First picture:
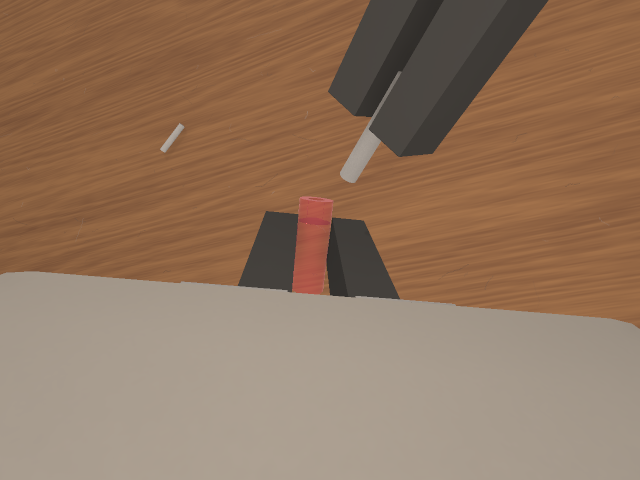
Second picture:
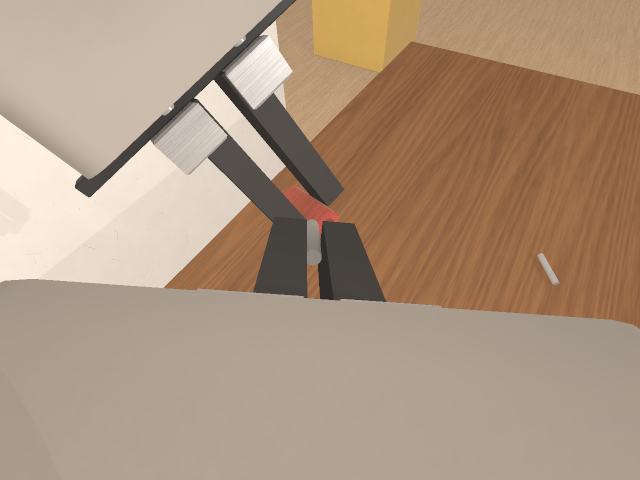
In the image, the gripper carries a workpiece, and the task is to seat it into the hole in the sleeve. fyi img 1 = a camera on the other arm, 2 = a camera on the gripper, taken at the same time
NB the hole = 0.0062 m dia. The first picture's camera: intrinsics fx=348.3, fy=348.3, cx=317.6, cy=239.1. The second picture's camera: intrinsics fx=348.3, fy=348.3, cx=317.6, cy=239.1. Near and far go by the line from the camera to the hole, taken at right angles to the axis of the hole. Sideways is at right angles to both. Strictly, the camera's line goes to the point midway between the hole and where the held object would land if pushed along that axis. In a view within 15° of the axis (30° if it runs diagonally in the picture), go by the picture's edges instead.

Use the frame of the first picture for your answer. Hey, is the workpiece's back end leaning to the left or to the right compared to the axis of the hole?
right
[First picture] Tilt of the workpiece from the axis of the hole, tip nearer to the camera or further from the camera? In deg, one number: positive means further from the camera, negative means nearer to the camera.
27
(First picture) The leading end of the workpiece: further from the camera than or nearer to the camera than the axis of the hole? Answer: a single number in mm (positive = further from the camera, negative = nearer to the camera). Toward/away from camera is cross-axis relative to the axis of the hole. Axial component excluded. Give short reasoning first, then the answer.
The first picture: tip at (347, 176), hole at (316, 199)
The second picture: tip at (311, 225), hole at (328, 223)
Let g be the gap along the axis, d the offset away from the first picture's camera, and s the offset to the right in the first picture
s ≈ 10.0 mm
In the first picture it looks 8.2 mm out along the axis: 0.99 g + 0.12 d = 8.2
In the second picture it looks -5.5 mm out along the axis: 0.71 g + 0.67 d - 0.19 s = -5.5
Solving: g = 10.3 mm, d = -16.2 mm
Answer: -16.2
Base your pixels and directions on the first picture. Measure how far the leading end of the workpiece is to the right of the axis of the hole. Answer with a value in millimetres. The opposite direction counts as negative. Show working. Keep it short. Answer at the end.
Tip at (347, 176), hole at (316, 199)
Gap along the axis ≈ 10.3 mm
Pushed straight in, it lands at (344, 208)
Its miss has a component of 28.1 px to the right
Scale that way ≈ 2.82 px/mm
Offset = 28.1 / 2.82 = 10.0 mm
Answer: 10.0
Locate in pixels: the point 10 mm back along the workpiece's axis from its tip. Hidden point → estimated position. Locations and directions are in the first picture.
(363, 151)
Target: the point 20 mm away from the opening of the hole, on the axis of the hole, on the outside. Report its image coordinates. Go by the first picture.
(322, 144)
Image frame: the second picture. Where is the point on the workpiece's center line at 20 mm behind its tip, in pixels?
(312, 242)
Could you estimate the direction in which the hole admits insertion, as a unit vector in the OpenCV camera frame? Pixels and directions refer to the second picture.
[-0.55, -0.45, 0.70]
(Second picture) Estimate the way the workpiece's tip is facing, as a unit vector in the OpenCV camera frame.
[-0.03, -0.36, 0.93]
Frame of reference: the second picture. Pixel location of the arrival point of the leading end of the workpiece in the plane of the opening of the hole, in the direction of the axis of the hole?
(299, 216)
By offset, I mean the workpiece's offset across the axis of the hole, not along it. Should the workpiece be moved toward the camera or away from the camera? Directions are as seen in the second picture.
away from the camera
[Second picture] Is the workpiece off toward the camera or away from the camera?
toward the camera
